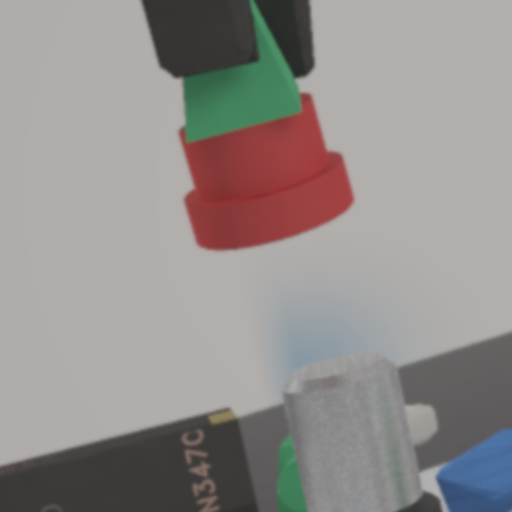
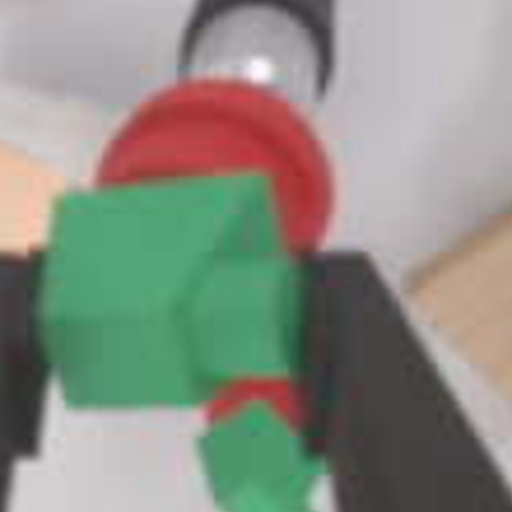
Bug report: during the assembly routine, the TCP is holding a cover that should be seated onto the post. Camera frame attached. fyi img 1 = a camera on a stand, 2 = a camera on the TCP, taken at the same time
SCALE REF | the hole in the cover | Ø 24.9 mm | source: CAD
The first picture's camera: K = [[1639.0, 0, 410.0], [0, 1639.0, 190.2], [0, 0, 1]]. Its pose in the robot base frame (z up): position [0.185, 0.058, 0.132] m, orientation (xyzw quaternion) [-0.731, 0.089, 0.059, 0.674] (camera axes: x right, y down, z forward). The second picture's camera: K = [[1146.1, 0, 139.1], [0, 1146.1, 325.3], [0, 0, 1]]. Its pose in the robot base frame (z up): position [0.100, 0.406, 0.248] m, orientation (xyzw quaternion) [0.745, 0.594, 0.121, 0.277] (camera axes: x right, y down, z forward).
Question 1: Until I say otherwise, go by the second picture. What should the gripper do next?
Swing the cover's rear end 10 deg to the right, pivoting on its leading end. Shift the cover 2 mm to the right and 5 mm away from the viewer. Then slide it straight on.
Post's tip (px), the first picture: (336, 365)
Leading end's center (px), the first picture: (275, 220)
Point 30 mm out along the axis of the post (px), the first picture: (303, 216)
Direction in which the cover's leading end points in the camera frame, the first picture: [0.25, 0.94, 0.25]
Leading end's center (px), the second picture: (221, 186)
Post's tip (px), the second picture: (243, 131)
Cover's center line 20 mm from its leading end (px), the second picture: (180, 254)
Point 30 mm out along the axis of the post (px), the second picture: (227, 219)
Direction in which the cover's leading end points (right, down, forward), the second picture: [0.31, -0.53, 0.79]
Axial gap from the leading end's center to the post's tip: 30 mm
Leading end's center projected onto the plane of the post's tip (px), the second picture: (238, 100)
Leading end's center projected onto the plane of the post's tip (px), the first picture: (308, 371)
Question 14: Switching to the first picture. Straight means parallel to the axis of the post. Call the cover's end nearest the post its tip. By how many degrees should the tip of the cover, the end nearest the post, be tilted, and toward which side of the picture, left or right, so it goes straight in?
3° to the left
